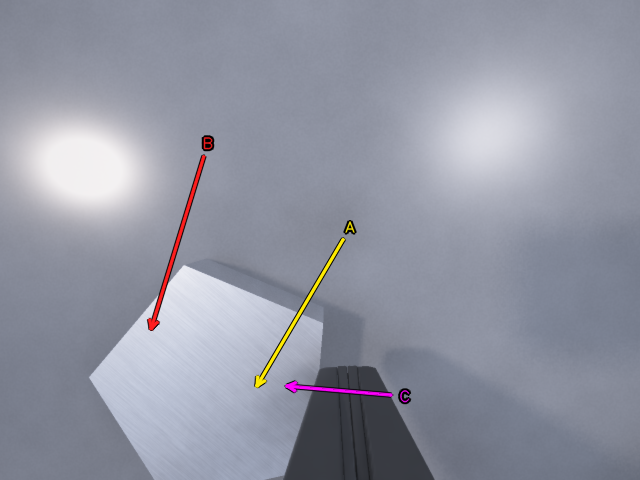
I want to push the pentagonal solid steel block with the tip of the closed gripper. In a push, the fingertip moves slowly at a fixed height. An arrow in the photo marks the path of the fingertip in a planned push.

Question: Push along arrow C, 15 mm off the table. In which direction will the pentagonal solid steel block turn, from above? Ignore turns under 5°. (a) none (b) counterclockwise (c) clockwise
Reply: a
